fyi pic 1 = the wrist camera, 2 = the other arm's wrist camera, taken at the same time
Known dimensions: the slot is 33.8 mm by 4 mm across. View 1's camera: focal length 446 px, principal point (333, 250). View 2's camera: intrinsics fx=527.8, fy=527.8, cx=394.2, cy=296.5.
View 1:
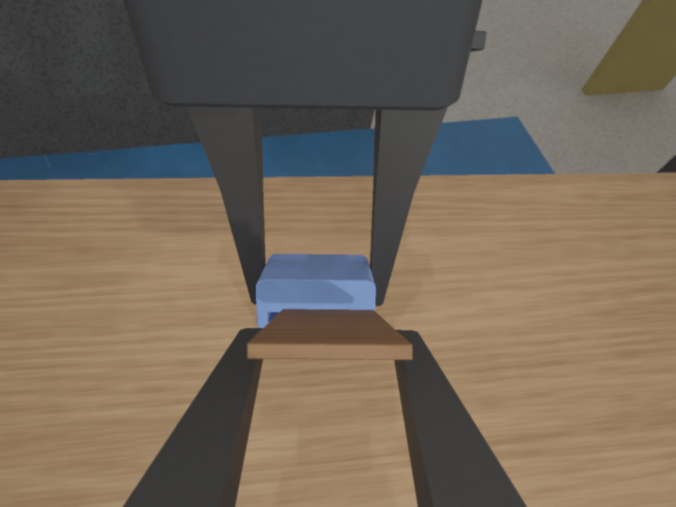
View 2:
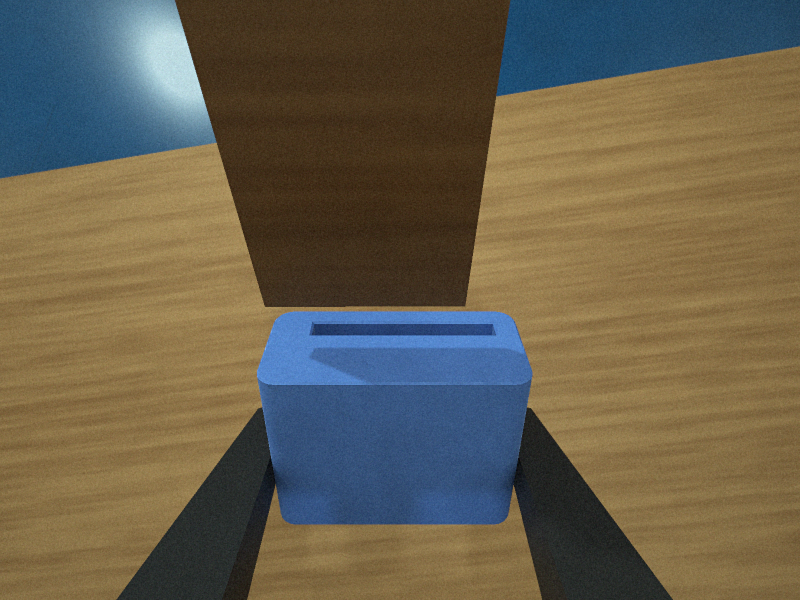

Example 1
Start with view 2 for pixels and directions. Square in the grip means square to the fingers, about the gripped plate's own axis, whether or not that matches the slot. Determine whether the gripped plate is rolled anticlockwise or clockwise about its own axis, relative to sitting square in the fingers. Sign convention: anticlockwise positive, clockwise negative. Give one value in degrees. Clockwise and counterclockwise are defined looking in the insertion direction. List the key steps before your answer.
Across its leading end, its midline runs from (266, 300) to (464, 300)
Square in the fingers, that would run from (266, 300) to (464, 300)
So it's rolled about 0°
Answer: 0
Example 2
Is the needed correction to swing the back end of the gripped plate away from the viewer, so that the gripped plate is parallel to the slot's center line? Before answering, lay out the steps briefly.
If it were straight, the gripped plate would be seen about 59° from end-on
It's seen about 41° from end-on
Its back end leans 59 - 41 = 18° toward the viewer, so its leading end points away from the viewer
Answer: Yes
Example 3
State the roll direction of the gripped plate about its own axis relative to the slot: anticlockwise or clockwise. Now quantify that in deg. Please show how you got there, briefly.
Across its leading end, its midline runs from (266, 300) to (464, 300)
Matched to the slot, that would run from (266, 300) to (464, 300)
So it's rolled about 0°
Answer: 0 deg
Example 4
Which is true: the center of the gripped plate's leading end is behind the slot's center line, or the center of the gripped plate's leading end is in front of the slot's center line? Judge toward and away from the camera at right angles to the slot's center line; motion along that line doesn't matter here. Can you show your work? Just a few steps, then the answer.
View 2: leading end at (365, 300), slot at (403, 328)
View 1: leading end at (328, 313), slot at (311, 317)
Let g be the gap along the axis, d the offset away from view 2's camera, and s the offset to the right in view 2
s ≈ -6.7 mm
In view 2 it looks 4.5 mm out along the axis: 0.82 g + 0.57 d + 0.02 s = 4.5
In view 1 it looks -2.2 mm out along the axis: 0.41 g + 0.91 d + 0.1 s = -2.2
Solving: g = 9.9 mm, d = -6.2 mm
Answer: In front
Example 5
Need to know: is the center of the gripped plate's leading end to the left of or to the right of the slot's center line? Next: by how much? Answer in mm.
Left, 6.7 mm
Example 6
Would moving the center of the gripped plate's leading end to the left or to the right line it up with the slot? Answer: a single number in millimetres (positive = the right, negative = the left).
6.7
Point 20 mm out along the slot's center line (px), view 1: (308, 341)
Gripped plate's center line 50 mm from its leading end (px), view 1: (329, 334)
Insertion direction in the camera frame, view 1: [-0.01, -0.27, 0.96]
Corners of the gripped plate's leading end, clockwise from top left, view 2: (268, 294), (463, 293), (465, 307), (265, 307)
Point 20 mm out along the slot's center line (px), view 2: (404, 228)
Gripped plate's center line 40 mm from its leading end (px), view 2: (348, 59)
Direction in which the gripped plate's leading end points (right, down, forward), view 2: [0.01, 0.66, 0.75]
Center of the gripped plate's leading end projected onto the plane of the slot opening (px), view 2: (367, 348)
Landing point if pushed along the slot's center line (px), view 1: (328, 303)
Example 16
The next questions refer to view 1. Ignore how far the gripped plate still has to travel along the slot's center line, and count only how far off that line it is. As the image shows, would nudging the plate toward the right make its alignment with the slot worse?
Yes
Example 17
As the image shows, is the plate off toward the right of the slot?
Yes
